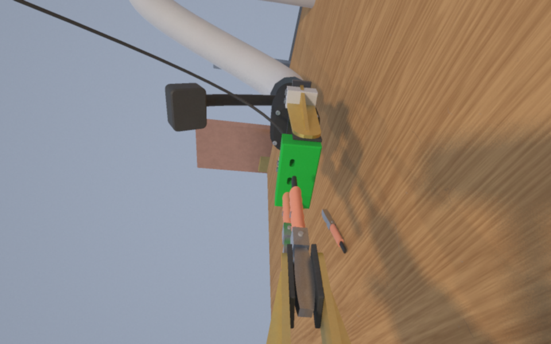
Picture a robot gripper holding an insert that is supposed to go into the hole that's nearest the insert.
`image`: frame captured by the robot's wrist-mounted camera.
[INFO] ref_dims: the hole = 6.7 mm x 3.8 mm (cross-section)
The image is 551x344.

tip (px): (293, 179)
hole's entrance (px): (292, 163)
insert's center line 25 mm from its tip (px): (296, 203)
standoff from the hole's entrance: 26 mm
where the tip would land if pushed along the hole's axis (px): (292, 159)
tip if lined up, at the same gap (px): (293, 182)
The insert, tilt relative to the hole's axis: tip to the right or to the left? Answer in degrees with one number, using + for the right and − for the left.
0
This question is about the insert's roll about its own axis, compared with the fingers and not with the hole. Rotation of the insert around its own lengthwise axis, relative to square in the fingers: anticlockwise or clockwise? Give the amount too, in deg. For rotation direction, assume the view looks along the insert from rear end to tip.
Hard to tell from this view: somewhere between 11° clockwise and 22° anticlockwise. A closer look or another angle would help.
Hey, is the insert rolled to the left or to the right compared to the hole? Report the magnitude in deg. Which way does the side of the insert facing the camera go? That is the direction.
Unclear from this view: probably between 23° left and 10° right. I'd look again from closer, or from another side.
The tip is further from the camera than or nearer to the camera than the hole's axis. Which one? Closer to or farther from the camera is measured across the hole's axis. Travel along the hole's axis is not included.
nearer
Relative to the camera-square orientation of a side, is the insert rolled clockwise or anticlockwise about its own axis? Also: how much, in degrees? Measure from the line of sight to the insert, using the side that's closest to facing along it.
Unclear from this view: somewhere between 16° clockwise and 18° anticlockwise. A closer look or another angle would help.
